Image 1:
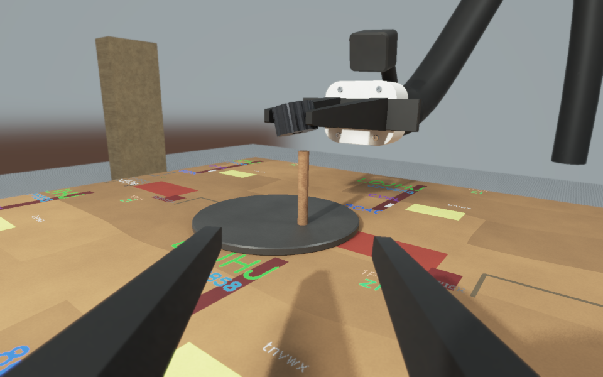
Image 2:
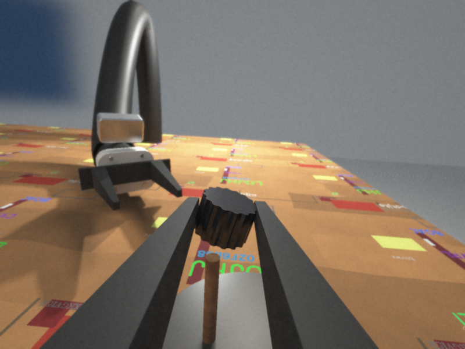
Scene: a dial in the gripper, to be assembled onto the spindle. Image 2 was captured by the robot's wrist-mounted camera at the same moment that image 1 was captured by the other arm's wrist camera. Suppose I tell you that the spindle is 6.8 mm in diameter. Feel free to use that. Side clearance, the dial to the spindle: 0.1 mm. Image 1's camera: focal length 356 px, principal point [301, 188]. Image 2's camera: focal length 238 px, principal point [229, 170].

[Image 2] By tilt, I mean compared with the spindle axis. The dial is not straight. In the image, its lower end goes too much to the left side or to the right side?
left
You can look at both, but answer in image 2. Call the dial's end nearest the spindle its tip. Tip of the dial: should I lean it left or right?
Right.
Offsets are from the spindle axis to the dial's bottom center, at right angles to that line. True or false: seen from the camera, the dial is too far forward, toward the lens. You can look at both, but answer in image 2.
False
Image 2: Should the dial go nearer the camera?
Yes
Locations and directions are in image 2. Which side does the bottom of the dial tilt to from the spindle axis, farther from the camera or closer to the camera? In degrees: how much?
farther, 1.4 degrees
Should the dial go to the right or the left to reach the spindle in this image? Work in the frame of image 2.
The left
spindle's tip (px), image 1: [303, 151]
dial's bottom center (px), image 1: [297, 132]
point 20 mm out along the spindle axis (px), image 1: [304, 118]
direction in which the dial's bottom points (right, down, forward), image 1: [0.19, 0.98, 0.09]
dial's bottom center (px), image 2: [219, 231]
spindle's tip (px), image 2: [212, 257]
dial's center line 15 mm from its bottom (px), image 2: [229, 203]
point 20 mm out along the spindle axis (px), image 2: [214, 218]
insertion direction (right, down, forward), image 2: [-0.06, 0.96, 0.26]
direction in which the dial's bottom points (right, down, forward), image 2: [-0.31, 0.91, 0.26]
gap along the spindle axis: 11.5 mm
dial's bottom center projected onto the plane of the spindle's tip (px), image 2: [218, 253]
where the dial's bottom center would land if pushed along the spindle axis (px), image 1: [297, 151]
